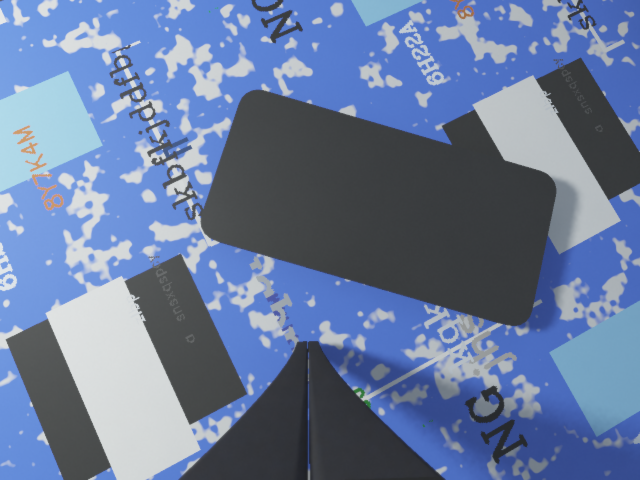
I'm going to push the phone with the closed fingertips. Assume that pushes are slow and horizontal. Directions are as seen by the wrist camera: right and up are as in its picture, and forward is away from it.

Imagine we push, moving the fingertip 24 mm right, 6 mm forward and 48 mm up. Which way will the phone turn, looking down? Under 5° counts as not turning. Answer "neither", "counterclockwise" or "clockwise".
neither

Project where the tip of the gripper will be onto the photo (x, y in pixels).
[362, 235]

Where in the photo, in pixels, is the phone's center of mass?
[380, 206]
